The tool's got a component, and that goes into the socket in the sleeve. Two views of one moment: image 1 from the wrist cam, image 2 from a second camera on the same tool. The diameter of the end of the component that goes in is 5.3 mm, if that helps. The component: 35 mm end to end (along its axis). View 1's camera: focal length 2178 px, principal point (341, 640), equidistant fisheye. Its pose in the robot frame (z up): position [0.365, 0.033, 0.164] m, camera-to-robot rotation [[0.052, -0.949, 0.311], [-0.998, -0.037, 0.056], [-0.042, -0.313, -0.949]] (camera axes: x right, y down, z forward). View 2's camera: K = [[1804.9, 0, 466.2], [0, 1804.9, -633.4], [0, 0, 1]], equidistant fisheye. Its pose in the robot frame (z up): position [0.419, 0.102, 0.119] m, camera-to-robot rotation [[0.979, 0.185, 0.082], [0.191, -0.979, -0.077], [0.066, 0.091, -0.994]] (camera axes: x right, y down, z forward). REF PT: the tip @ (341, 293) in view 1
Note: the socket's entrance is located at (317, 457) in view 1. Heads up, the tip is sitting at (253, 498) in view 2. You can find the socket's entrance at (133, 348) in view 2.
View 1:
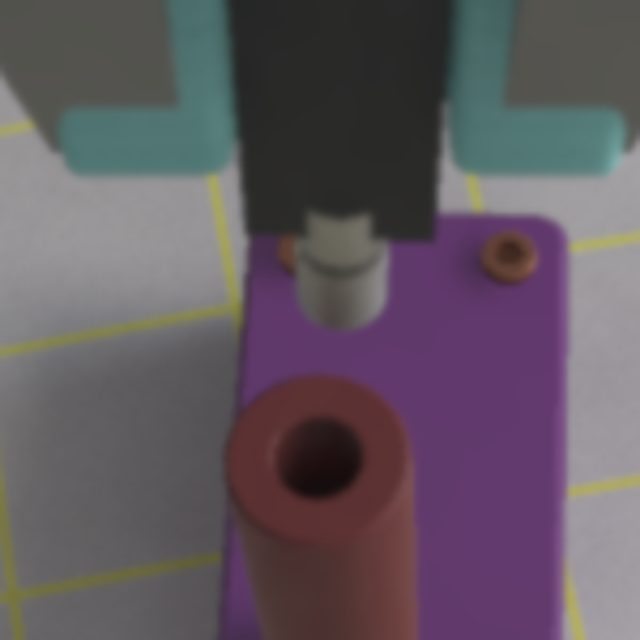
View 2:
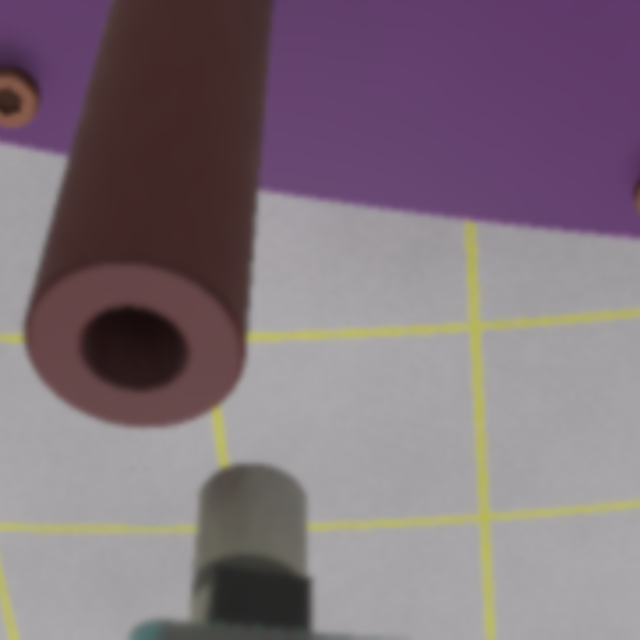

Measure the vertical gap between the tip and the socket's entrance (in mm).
9.1 mm
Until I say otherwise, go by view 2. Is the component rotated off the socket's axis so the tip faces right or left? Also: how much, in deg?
Left, 1°
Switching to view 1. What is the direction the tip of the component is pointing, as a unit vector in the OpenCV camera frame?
[0.00, 0.32, 0.95]
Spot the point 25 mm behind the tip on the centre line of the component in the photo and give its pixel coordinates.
(341, 57)
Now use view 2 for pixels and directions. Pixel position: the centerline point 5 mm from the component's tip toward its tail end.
(250, 567)
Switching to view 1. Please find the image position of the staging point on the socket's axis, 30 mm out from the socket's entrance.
(285, 221)
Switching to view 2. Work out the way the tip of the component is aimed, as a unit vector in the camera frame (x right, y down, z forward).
[-0.07, -0.13, 0.99]
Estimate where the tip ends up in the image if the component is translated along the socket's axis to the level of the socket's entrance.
(259, 391)
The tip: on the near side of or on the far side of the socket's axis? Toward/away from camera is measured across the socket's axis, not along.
Far side
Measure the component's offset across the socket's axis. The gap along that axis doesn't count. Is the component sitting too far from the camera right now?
Yes
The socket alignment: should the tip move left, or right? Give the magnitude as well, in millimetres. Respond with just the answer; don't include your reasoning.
Left, 6.8 mm
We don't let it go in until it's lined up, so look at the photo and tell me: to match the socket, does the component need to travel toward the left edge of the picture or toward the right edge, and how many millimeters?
Toward the left edge, 6.8 mm
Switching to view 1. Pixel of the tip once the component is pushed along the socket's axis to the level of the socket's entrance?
(347, 358)
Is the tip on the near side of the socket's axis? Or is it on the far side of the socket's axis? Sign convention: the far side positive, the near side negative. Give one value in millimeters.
+6.5
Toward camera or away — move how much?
6.5 mm toward the camera.
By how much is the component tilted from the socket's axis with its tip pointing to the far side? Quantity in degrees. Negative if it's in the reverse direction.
0
